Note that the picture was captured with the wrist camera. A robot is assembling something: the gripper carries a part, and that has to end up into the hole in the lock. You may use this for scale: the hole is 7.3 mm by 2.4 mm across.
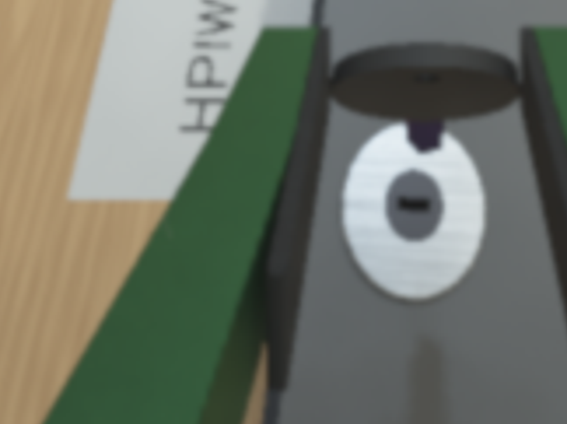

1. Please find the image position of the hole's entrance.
(414, 204)
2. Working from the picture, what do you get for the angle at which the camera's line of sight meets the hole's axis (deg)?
12
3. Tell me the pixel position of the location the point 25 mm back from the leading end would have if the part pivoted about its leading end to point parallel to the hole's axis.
(439, 105)
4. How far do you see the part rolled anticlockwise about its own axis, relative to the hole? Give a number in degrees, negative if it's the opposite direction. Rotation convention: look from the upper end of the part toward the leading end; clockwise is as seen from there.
2
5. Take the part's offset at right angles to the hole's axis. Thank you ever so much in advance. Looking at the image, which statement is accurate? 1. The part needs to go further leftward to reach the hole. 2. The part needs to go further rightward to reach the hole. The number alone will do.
2
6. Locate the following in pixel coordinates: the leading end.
(422, 147)
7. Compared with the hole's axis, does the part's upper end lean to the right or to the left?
Left
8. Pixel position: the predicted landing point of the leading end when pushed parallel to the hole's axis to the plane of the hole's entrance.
(401, 198)
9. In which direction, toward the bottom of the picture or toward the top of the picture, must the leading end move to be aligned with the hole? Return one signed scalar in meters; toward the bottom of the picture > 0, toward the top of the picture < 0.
0.0011
